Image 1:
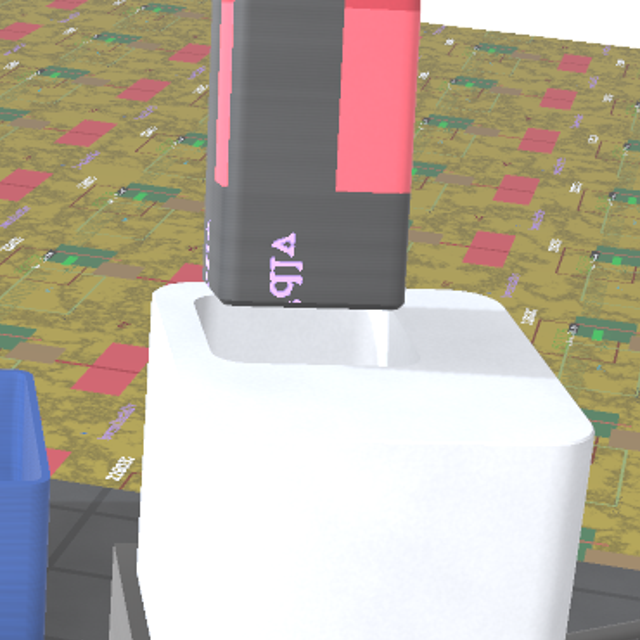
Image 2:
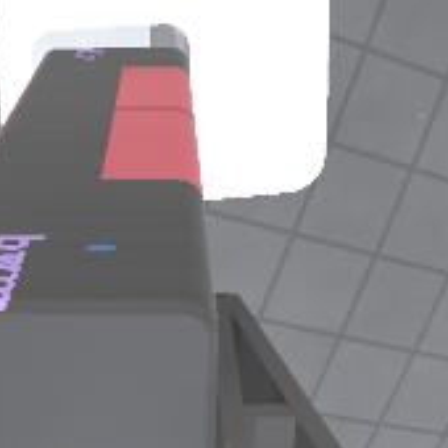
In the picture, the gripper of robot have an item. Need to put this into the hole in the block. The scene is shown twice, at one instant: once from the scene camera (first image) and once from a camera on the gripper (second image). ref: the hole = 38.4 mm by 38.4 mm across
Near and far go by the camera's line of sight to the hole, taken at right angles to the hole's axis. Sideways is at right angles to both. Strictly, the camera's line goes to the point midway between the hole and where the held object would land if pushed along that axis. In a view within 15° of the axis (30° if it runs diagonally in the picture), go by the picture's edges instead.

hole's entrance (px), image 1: (304, 329)
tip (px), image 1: (300, 296)
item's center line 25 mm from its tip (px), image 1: (306, 159)
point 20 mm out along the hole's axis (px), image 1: (313, 225)
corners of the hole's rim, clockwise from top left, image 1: (190, 294), (385, 299), (426, 367), (214, 362)
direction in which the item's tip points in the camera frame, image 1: [-0.05, 0.97, 0.22]
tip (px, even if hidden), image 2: (116, 117)
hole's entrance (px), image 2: (112, 105)
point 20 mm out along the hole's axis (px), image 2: (124, 127)
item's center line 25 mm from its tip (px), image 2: (110, 150)
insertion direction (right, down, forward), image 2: [-0.19, -0.33, 0.93]
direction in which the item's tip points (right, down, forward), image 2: [0.00, -0.34, 0.94]
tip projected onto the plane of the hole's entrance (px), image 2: (112, 110)
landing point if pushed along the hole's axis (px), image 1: (297, 329)
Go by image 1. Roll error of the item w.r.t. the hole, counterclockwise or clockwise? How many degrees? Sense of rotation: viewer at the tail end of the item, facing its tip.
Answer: 1° clockwise
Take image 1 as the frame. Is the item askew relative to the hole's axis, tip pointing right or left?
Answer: right
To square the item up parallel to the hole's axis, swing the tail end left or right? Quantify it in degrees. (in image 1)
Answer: 2° right
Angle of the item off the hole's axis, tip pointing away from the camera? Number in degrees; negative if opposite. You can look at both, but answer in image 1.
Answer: -10
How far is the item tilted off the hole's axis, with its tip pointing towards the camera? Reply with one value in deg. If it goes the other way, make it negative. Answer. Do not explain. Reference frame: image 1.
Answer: 10
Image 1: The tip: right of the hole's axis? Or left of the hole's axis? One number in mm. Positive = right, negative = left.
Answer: -1.2
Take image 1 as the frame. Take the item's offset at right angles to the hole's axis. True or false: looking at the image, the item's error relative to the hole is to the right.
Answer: False
